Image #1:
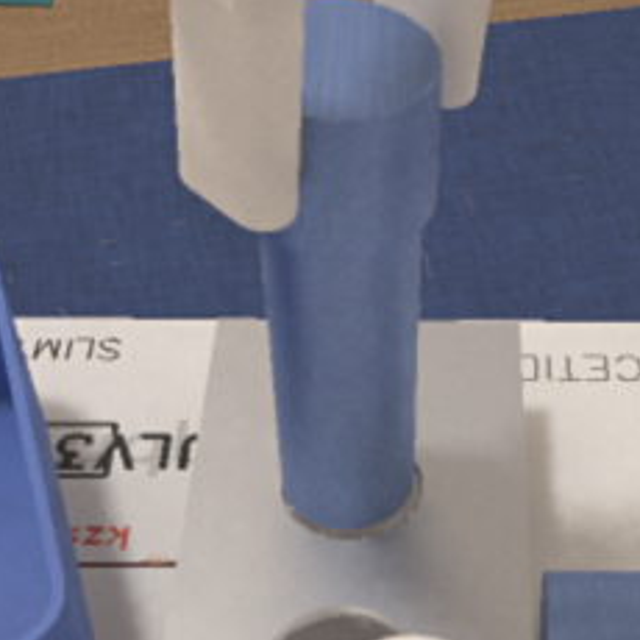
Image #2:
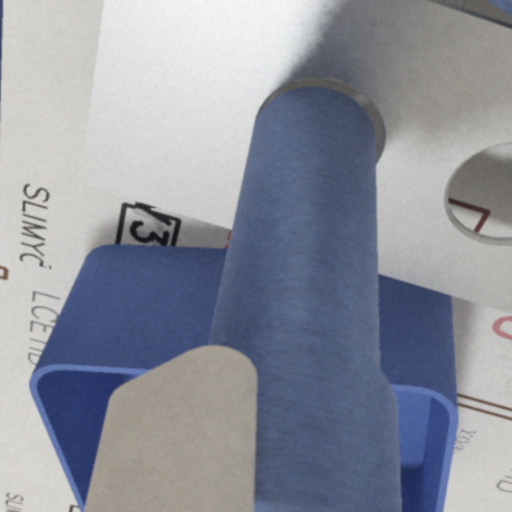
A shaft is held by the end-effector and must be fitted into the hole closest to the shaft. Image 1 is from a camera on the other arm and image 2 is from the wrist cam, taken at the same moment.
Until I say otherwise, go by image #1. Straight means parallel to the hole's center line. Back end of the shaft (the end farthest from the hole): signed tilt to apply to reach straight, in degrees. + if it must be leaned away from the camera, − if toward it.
2°
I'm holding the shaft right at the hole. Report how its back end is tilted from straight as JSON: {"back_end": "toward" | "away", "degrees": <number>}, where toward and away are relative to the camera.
{"back_end": "toward", "degrees": 2}
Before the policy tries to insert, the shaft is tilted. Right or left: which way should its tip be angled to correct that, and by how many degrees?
Right, 2 degrees
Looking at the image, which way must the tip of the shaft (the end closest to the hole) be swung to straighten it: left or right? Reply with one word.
right
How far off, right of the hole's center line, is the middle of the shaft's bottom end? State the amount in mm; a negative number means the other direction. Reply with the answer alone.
-0.9
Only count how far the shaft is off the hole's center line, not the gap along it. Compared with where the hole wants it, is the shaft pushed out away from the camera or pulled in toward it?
Pushed out
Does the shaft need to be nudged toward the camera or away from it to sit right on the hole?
Toward it
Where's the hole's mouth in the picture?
(352, 485)
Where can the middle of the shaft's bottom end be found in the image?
(348, 477)
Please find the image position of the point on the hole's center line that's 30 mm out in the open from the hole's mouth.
(345, 396)
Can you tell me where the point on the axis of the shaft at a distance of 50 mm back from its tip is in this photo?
(343, 324)
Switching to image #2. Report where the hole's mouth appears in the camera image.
(319, 136)
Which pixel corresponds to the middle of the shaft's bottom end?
(313, 142)
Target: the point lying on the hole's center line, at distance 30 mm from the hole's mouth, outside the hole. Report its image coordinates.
(307, 209)
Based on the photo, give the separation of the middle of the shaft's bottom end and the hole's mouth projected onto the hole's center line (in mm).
1.8 mm
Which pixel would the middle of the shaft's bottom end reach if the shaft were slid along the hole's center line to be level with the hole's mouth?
(314, 138)
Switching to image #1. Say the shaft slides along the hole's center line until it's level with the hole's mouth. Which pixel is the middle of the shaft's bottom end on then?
(348, 482)
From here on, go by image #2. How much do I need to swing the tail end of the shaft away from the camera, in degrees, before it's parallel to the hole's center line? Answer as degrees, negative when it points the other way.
2
